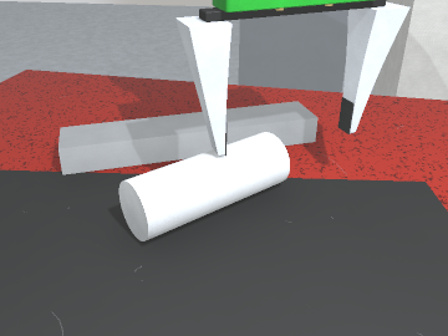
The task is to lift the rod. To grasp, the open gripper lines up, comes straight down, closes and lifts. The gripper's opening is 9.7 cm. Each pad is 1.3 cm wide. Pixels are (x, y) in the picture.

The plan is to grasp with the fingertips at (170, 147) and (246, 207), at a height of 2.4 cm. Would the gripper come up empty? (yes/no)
no
